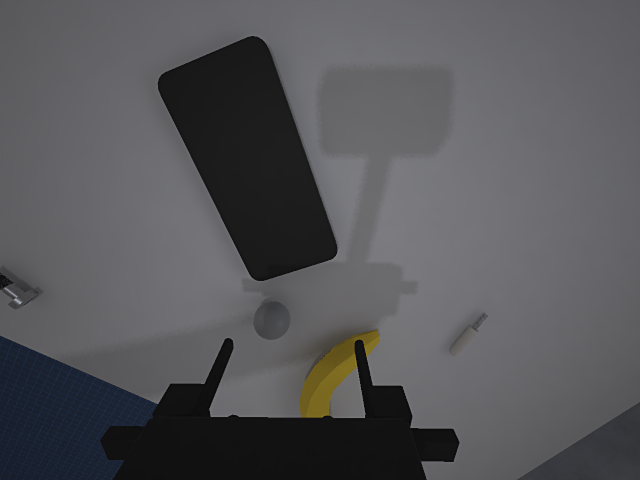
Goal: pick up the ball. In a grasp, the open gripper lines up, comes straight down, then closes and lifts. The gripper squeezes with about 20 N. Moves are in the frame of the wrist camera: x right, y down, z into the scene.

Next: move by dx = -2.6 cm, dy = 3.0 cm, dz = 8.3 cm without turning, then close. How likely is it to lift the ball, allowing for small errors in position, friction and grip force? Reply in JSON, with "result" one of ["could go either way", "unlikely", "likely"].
{"result": "unlikely"}

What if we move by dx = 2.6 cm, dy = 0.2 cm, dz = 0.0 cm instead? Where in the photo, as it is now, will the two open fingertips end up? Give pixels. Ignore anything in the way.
(279, 346) and (399, 347)

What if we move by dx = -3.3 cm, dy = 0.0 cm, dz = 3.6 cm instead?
(204, 323) and (302, 325)

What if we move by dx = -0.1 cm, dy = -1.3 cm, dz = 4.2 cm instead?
(250, 304) and (345, 305)

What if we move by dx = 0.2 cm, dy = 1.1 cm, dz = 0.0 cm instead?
(237, 362) and (358, 363)
